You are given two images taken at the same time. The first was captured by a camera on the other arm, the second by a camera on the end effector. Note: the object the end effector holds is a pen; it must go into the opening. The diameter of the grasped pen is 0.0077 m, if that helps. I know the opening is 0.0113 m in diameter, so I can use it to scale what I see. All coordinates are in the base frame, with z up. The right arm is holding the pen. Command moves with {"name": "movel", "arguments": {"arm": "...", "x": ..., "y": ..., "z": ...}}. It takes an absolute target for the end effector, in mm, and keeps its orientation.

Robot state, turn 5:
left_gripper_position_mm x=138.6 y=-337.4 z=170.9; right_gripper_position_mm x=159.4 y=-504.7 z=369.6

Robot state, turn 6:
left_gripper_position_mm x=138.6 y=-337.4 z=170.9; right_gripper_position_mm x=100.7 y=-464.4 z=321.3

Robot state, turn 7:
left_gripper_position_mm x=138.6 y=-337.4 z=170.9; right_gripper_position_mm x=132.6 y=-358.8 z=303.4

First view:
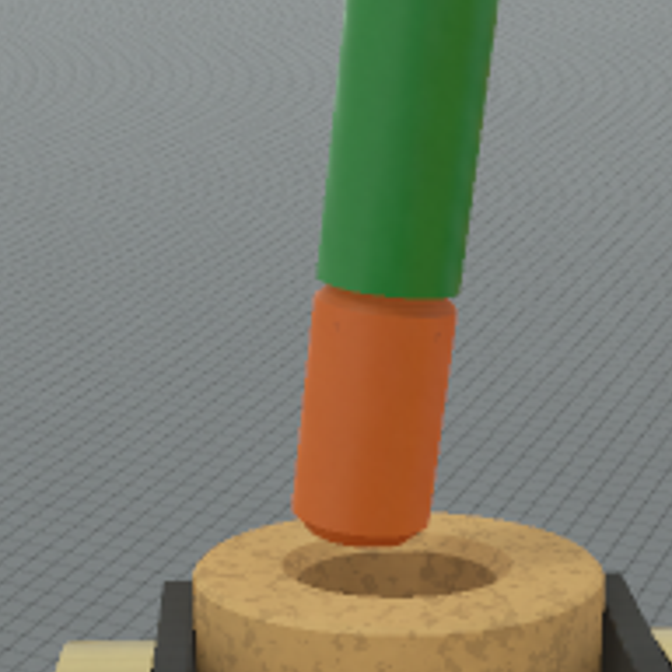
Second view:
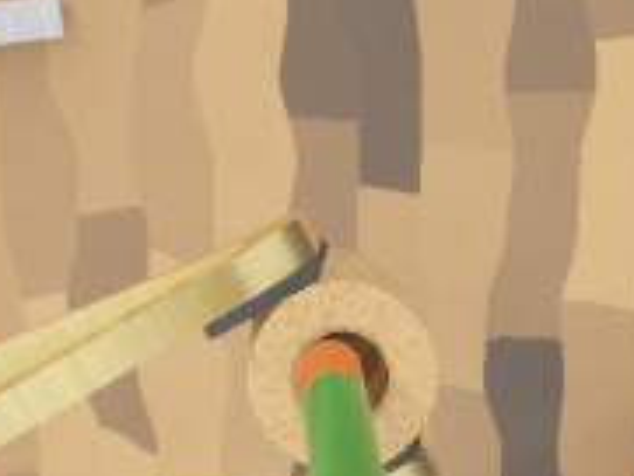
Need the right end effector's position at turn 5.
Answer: x=159.4 y=-504.7 z=369.6

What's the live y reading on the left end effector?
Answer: -337.4
